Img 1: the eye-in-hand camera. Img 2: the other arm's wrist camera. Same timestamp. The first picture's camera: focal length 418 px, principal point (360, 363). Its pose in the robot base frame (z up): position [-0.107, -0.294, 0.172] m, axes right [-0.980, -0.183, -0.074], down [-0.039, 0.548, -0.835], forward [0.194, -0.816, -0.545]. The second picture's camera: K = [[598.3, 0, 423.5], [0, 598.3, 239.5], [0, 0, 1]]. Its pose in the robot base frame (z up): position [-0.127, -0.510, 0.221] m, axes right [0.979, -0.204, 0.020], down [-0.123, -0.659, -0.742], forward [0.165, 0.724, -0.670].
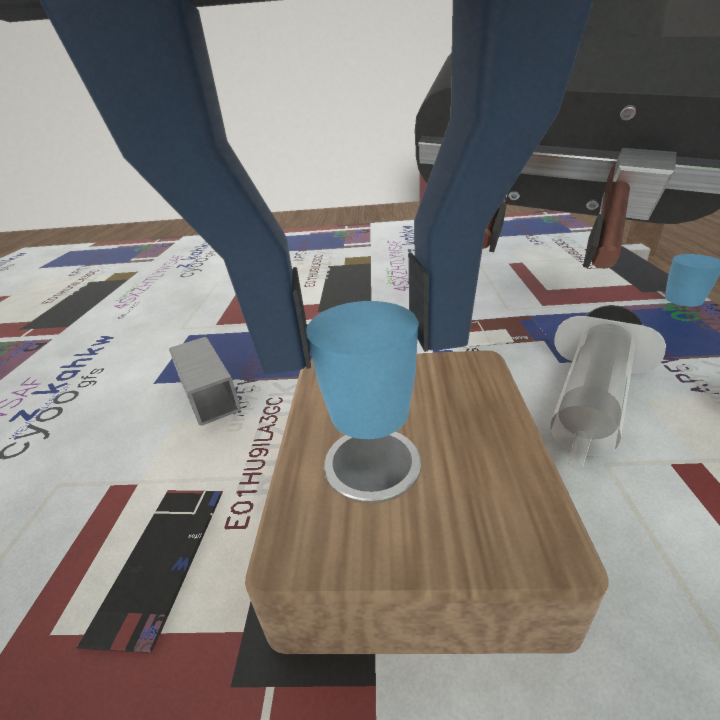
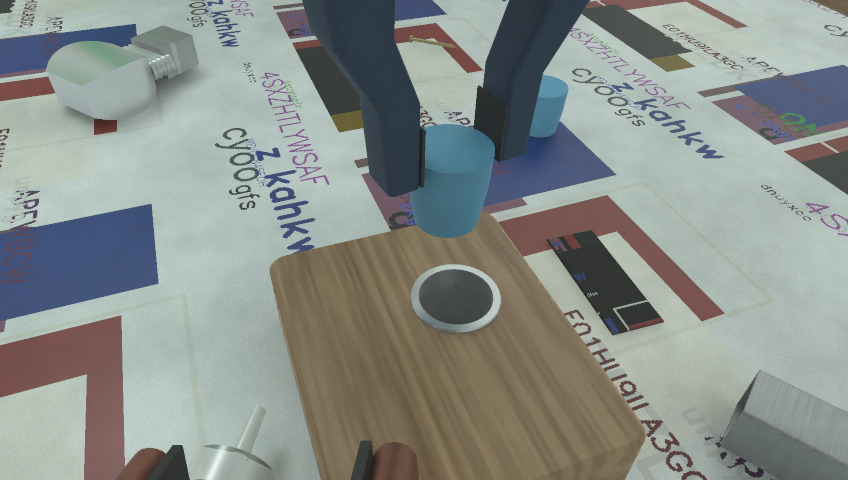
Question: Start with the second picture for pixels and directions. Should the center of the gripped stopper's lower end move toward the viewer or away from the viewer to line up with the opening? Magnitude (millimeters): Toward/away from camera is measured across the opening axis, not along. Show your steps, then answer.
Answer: The second picture: lower end at (446, 216), opening at (455, 295)
The first picture: lower end at (369, 412), opening at (371, 459)
Let g be the gap along the axis, d the offset away from the second picture's camera, and s the offset to the right in the second picture
s ≈ -4.8 mm
In the second picture it looks 23.6 mm out along the axis: 0.68 g + 0.73 d + 0.01 s = 23.6
In the first picture it looks 11.8 mm out along the axis: 0.69 g - 0.63 d + 0.35 s = 11.8
Solving: g = 26.5 mm, d = 7.7 mm
Answer: Toward, 7.7 mm
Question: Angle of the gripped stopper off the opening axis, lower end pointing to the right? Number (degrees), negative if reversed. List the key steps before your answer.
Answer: Lower end at (446, 216)
20 mm back along its center line: (449, 162)
If it were straight, that would be at (449, 162)
The difference has a component of 0.4 px to the right
At about 3.54 px/mm, that's 0.4 / 3.54 = 0.1 mm
Its back end leans asin(0.1 / 20) = 0° that way
Answer: 0
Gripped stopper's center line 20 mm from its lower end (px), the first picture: (363, 344)
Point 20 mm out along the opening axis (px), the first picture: (367, 409)
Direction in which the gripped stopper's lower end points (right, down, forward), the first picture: [0.08, 0.83, 0.55]
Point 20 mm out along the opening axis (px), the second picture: (459, 250)
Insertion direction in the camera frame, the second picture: [-0.02, 0.74, 0.67]
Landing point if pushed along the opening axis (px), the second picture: (442, 277)
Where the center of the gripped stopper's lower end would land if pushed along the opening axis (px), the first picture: (375, 483)
